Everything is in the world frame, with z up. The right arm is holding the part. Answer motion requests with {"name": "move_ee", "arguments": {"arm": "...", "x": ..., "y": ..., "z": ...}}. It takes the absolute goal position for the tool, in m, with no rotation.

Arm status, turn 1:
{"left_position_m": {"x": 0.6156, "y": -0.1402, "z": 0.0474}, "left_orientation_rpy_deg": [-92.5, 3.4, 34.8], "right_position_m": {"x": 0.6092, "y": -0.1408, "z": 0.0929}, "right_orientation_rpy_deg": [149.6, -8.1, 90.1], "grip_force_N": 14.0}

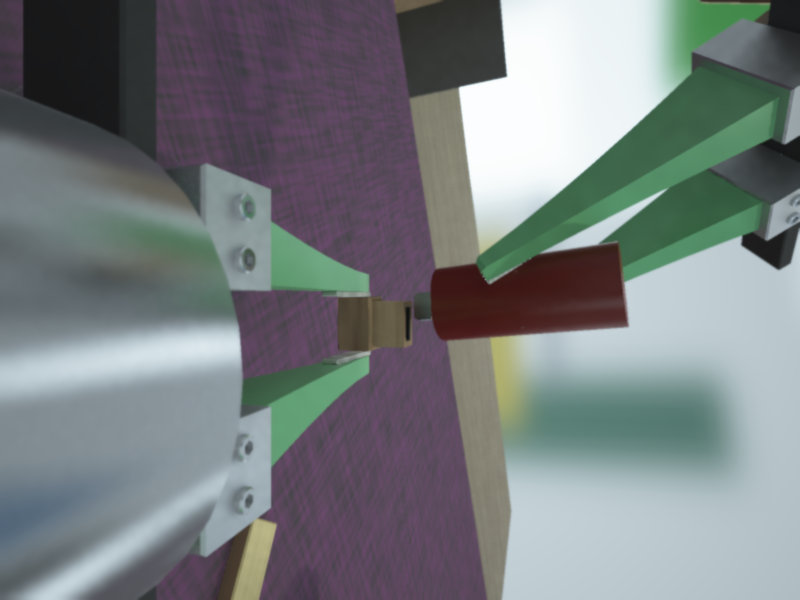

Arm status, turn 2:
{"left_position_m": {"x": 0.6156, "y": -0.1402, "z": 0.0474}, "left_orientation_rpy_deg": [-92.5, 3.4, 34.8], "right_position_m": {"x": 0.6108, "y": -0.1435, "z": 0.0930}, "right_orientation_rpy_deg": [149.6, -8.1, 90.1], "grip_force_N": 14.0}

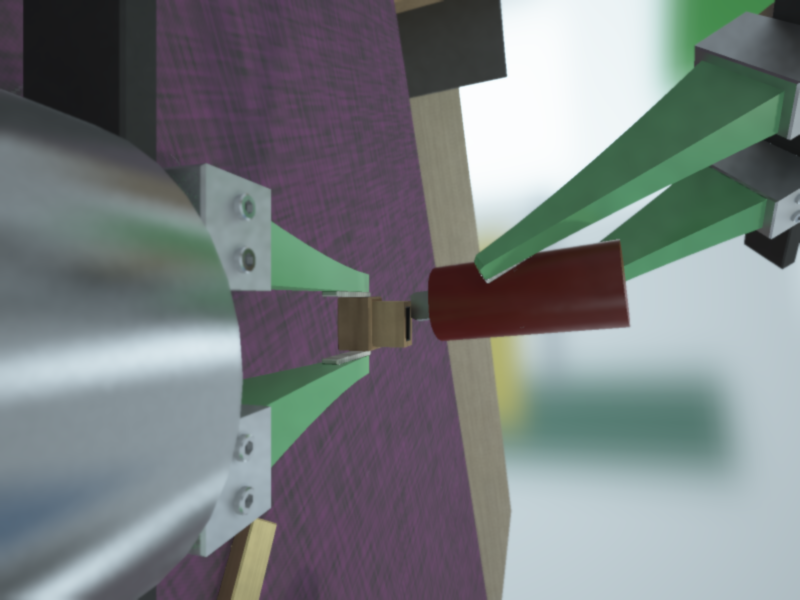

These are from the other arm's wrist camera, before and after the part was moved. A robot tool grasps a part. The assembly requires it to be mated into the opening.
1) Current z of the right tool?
0.0930

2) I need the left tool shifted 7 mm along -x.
{"name": "move_ee", "arguments": {"arm": "left", "x": 0.6086, "y": -0.1402, "z": 0.0474}}

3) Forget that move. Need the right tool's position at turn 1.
{"x": 0.6092, "y": -0.1408, "z": 0.0929}
